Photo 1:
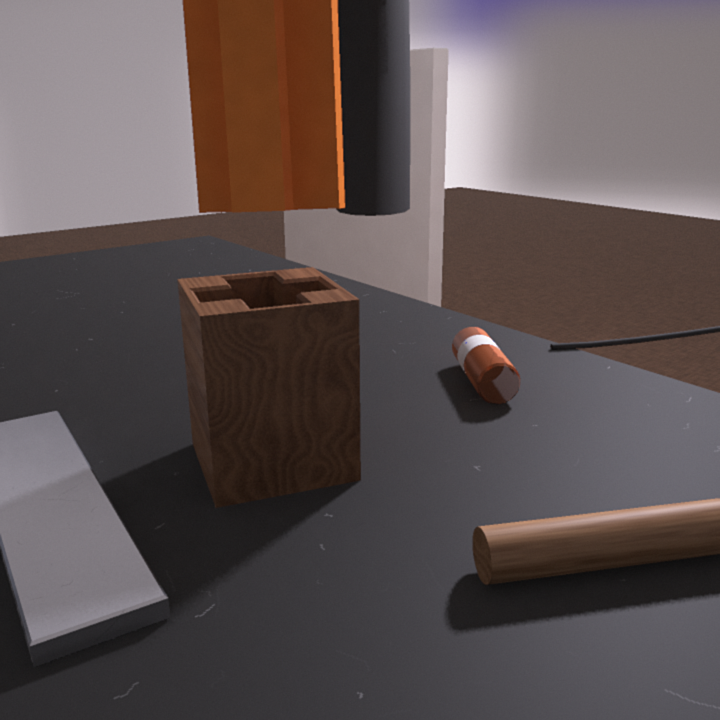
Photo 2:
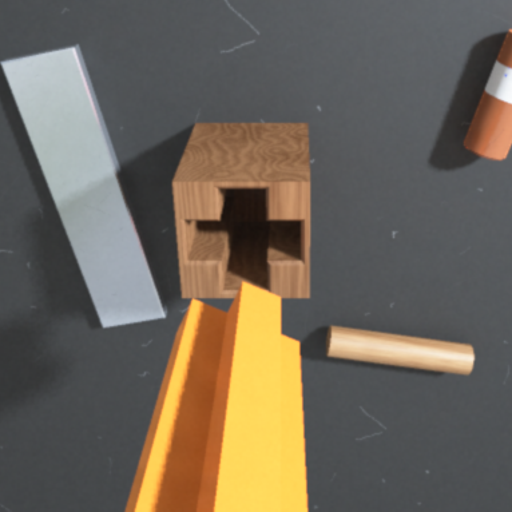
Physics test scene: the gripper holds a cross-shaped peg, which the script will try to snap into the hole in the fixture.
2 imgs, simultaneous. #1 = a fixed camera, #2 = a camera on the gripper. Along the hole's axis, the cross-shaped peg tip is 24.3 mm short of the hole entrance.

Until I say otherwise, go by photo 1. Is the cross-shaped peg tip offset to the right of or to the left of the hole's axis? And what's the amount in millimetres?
Right, 3.7 mm
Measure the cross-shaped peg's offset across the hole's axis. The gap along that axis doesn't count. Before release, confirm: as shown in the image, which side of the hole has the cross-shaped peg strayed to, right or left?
Right
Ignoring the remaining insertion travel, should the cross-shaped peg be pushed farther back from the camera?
Yes.
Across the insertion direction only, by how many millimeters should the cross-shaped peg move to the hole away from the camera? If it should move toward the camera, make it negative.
+18.1 mm
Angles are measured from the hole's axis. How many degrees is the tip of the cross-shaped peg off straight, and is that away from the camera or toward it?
7.6°, toward the camera
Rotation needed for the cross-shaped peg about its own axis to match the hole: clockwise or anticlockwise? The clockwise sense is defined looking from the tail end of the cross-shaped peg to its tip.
Anticlockwise
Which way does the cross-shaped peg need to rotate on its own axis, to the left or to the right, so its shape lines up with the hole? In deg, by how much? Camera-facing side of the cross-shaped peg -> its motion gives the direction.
Right, 25.3°
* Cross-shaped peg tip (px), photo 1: (273, 210)
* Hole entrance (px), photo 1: (263, 288)
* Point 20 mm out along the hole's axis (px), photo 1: (259, 216)
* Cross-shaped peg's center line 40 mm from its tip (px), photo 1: (263, 37)
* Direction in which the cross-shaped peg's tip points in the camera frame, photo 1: [0.03, 0.98, 0.21]
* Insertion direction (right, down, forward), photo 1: [0.01, 0.94, 0.34]
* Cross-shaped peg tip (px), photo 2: (238, 337)
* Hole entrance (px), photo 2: (243, 242)
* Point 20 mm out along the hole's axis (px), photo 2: (238, 276)
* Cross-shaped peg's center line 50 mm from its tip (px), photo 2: (225, 447)
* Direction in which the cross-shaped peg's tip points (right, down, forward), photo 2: [-0.02, -0.30, 0.95]
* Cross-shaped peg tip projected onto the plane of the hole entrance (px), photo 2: (243, 291)
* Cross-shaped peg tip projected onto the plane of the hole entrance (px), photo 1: (278, 305)
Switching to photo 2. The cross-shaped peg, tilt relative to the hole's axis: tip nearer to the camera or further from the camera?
Further
